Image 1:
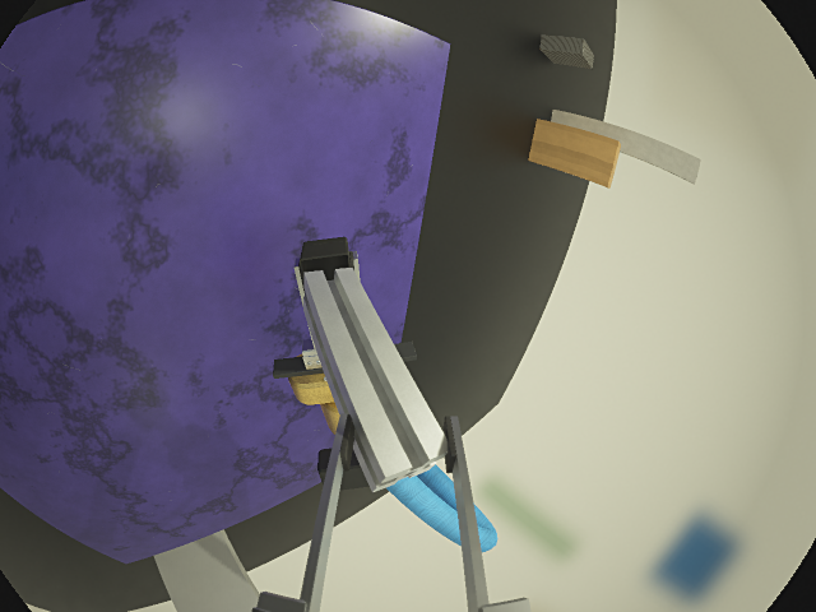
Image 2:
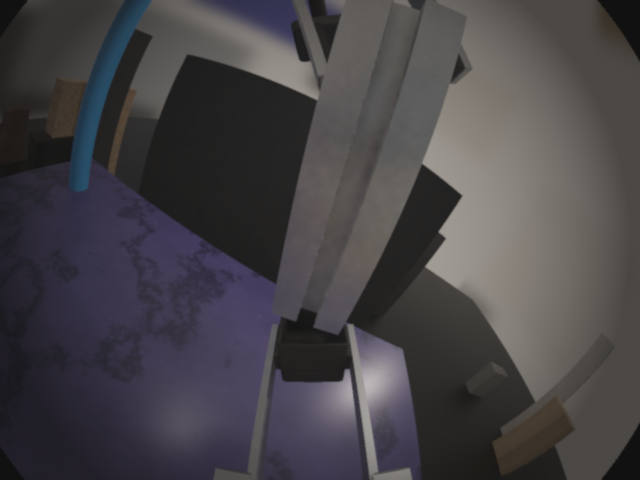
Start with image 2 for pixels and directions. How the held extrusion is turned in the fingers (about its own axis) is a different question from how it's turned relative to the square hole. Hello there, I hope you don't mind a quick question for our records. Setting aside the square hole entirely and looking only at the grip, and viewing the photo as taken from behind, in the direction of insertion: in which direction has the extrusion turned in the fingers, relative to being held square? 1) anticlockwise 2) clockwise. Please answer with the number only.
2
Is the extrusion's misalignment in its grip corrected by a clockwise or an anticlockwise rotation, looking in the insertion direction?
Anticlockwise
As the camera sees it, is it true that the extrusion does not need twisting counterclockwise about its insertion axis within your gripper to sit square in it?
No
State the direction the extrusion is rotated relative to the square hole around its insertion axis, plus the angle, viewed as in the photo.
clockwise, 11°
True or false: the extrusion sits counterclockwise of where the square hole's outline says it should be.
False.
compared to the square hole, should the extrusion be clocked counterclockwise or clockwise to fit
counterclockwise
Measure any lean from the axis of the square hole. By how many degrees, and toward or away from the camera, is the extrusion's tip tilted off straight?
13 degrees, away from the camera.
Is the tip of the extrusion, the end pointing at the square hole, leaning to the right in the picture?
No
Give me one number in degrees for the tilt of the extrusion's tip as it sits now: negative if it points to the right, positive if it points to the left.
+13°
